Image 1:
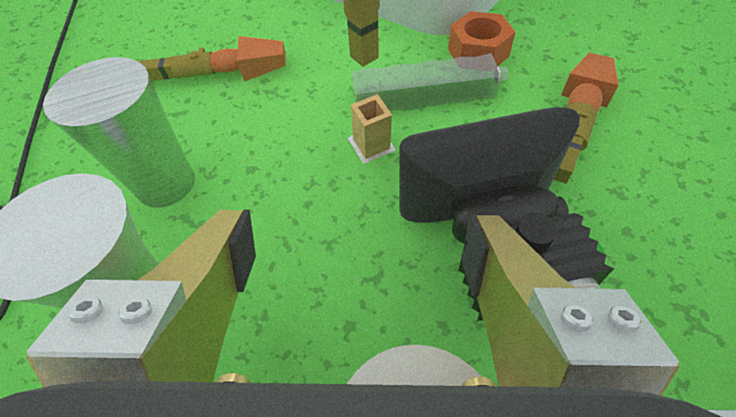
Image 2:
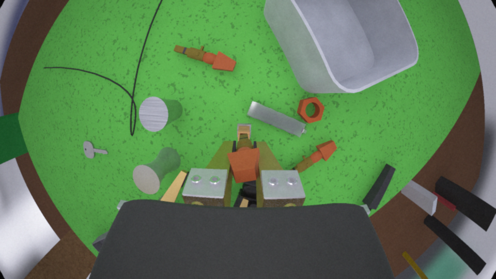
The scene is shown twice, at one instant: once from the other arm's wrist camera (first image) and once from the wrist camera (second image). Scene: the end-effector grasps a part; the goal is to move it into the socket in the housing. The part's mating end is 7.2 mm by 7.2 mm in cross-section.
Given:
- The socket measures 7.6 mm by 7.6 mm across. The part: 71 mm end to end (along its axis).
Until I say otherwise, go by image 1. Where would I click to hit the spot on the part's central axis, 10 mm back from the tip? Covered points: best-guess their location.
(363, 31)
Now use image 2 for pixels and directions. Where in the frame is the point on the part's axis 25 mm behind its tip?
(244, 147)
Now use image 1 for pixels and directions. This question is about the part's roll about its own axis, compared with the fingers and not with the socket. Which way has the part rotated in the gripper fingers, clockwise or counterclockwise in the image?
Counterclockwise
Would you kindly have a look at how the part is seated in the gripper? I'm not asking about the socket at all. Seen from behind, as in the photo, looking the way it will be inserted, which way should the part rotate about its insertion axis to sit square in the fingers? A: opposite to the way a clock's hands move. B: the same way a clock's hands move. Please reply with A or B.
B
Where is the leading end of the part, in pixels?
(364, 57)
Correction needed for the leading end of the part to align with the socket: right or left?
right
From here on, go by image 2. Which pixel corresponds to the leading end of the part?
(244, 138)
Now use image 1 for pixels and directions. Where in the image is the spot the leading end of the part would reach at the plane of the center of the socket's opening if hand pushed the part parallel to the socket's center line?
(365, 98)
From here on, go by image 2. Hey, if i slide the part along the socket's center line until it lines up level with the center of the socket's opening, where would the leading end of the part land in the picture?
(244, 131)
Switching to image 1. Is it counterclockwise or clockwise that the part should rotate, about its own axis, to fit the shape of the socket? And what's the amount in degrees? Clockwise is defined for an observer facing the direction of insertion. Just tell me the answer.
12° clockwise
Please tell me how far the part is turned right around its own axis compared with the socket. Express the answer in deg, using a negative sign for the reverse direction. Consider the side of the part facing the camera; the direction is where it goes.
12
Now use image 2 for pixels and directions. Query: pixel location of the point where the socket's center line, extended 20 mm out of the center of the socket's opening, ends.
(243, 144)
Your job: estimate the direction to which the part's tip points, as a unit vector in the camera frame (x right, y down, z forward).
[-0.03, -0.27, 0.96]
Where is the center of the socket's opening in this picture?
(243, 137)
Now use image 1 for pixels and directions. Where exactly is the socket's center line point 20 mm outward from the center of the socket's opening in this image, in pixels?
(370, 68)
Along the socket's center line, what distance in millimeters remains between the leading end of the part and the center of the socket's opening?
20 mm
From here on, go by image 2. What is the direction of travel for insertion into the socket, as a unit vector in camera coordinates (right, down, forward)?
[-0.01, -0.34, 0.94]
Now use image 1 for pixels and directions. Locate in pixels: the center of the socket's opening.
(371, 109)
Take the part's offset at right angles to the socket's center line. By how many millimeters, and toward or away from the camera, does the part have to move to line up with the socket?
5 mm toward the camera.
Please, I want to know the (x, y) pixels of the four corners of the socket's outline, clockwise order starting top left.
(357, 106), (375, 99), (384, 113), (366, 120)
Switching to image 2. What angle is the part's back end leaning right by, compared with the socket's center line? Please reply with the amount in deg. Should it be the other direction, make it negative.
1
